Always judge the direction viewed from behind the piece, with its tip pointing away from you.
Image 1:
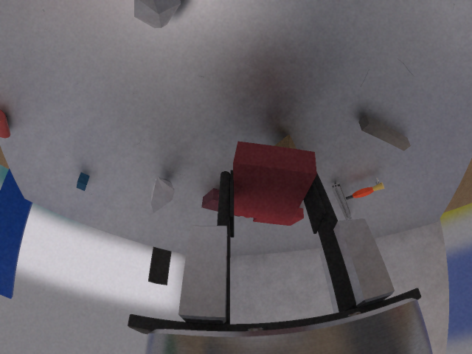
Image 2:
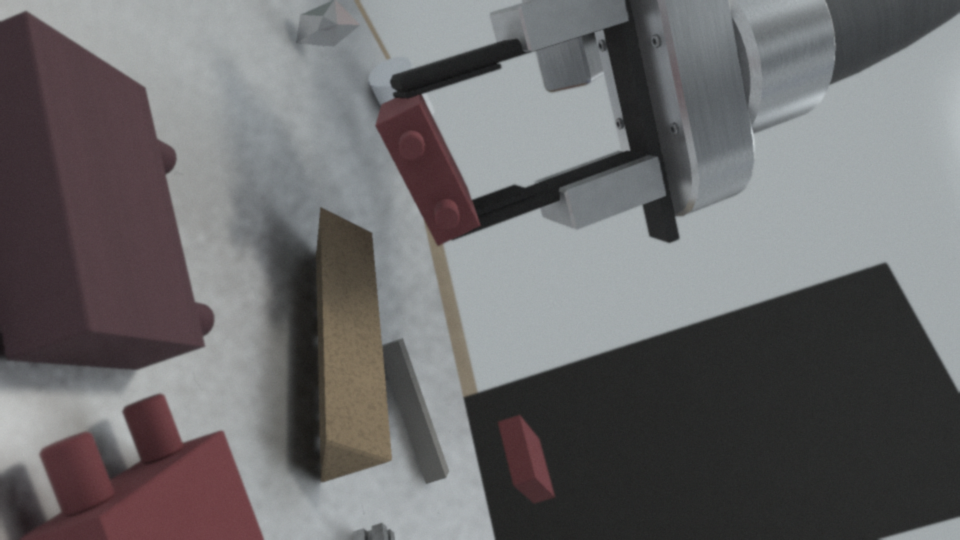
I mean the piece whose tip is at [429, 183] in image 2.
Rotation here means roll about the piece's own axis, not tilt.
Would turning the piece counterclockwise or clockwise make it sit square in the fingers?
counterclockwise

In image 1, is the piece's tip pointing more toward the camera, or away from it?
away
